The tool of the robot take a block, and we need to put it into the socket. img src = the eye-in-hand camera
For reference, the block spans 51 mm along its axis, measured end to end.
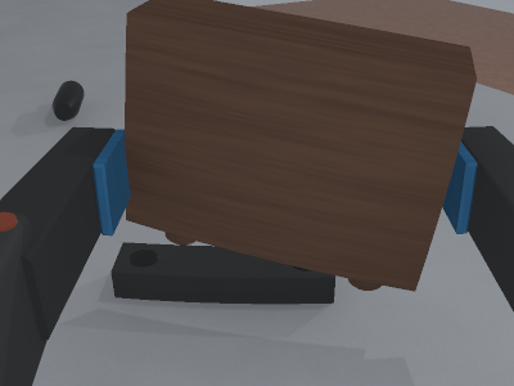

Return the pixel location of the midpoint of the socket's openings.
[223, 261]
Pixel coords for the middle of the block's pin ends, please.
[271, 259]
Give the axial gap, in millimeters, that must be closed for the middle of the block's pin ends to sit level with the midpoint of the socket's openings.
12.5 mm
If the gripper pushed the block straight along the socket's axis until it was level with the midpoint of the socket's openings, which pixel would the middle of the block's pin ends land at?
[271, 304]
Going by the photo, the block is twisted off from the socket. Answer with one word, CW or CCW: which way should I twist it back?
CCW
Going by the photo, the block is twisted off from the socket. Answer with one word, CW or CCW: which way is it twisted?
CW
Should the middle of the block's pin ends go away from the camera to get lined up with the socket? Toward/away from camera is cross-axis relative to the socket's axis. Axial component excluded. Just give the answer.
yes
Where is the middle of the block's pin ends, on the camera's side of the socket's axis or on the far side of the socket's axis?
camera's side
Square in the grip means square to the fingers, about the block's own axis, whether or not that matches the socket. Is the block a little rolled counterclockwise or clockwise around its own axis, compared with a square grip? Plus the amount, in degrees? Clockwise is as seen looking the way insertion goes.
clockwise, 14°
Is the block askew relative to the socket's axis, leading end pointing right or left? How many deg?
left, 6°
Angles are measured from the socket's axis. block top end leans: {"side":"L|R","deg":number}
{"side":"R","deg":6}
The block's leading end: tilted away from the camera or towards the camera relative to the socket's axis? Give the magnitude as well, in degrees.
away, 7°
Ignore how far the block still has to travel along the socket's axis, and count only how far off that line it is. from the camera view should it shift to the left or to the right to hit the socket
to the left
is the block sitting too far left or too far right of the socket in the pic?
too far right
